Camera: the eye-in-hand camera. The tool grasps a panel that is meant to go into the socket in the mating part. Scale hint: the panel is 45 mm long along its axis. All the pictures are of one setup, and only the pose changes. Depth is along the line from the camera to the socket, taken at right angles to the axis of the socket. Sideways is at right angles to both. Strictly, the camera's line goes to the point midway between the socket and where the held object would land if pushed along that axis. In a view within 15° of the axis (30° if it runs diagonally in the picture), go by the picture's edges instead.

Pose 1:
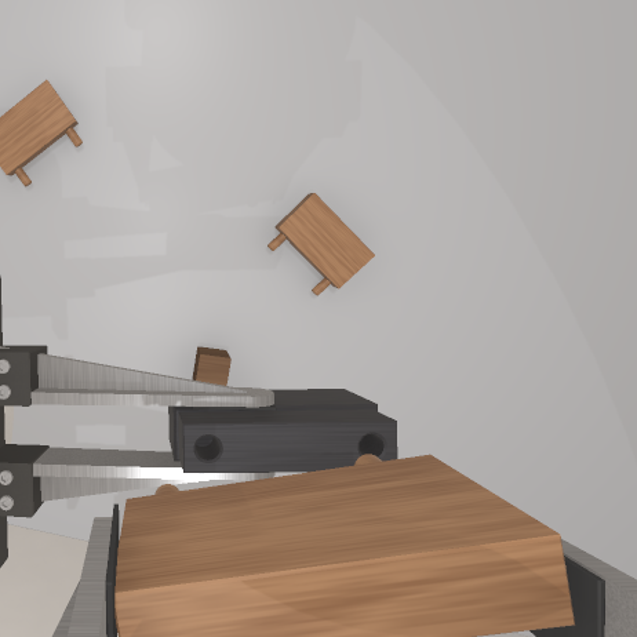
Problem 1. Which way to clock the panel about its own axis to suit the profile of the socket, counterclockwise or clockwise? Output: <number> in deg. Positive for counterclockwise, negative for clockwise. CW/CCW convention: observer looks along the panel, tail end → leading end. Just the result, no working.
-9
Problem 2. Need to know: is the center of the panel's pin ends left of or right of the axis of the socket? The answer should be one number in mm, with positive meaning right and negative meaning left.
-13.1
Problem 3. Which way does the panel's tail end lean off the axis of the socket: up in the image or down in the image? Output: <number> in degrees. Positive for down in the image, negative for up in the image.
0
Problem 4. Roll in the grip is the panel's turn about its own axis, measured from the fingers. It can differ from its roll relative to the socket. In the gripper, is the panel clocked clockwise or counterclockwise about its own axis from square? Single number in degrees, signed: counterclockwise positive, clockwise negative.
9

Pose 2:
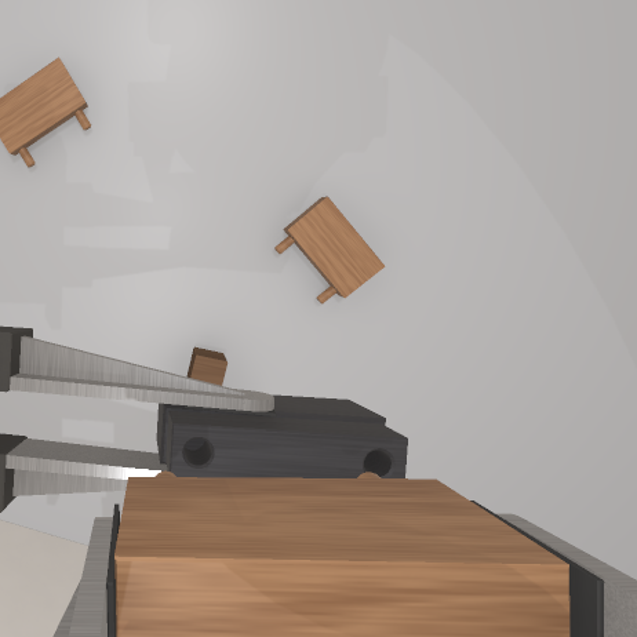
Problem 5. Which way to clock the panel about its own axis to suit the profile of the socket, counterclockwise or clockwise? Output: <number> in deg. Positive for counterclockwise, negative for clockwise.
-4
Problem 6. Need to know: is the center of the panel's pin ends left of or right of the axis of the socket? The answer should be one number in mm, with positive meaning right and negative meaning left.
-8.9
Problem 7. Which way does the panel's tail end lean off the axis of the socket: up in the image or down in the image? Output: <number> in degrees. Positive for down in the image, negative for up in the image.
-1
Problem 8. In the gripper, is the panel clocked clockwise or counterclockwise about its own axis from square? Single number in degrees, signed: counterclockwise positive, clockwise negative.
0

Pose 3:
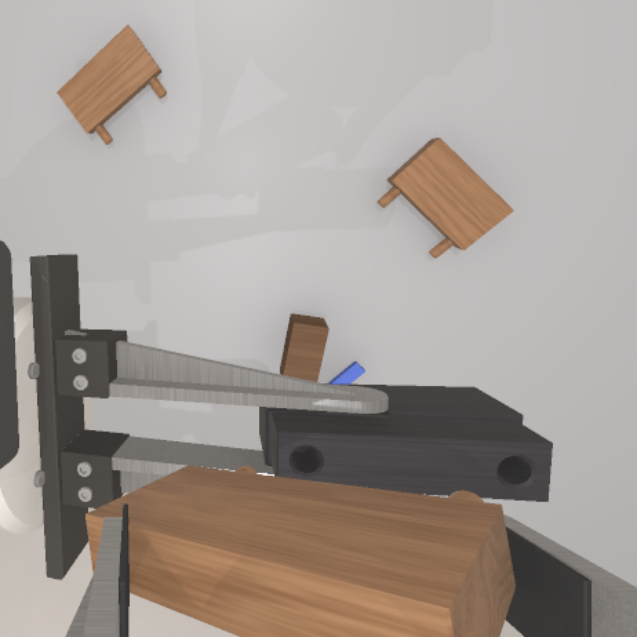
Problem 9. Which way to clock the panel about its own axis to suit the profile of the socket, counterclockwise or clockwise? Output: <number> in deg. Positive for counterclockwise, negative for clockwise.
-11
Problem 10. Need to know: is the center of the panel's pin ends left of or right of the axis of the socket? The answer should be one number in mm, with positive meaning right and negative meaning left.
-17.6
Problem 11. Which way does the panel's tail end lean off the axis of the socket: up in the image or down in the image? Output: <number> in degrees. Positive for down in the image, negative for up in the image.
-1
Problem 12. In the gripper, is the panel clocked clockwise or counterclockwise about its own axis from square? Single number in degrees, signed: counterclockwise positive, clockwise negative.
10

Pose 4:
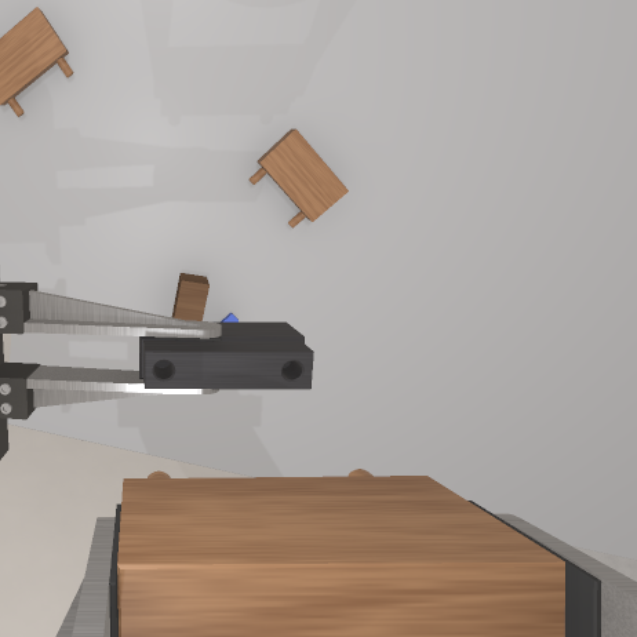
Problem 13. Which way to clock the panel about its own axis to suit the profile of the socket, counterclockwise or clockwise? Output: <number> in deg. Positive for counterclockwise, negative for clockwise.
-1
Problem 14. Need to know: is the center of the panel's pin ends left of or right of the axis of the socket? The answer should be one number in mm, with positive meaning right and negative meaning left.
-6.1
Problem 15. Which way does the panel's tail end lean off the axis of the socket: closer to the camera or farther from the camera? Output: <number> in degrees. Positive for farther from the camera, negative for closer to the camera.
-9
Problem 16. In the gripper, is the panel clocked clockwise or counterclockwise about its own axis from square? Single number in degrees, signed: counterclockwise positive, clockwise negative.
0

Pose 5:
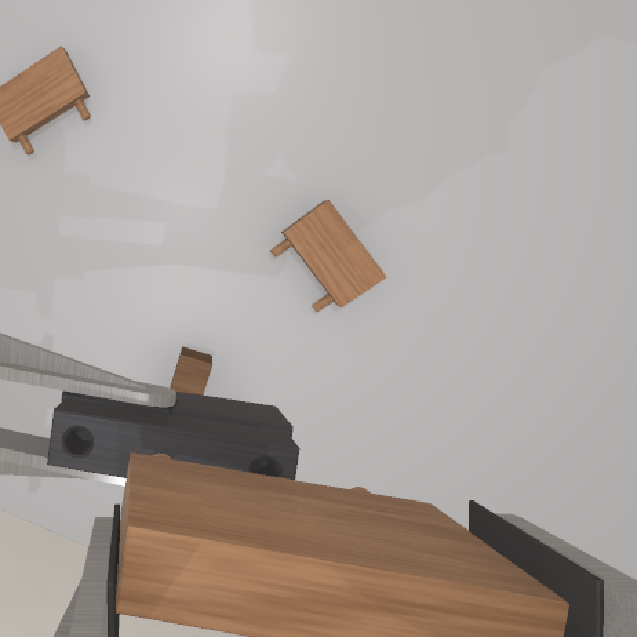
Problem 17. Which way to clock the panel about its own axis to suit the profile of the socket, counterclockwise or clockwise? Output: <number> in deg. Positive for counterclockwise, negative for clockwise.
2
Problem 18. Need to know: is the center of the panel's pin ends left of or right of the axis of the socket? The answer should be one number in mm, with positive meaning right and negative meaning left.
19.1
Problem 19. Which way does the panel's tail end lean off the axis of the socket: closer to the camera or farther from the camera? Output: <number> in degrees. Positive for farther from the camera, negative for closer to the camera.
1
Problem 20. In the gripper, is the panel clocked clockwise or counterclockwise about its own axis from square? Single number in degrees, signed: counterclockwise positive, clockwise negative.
-10
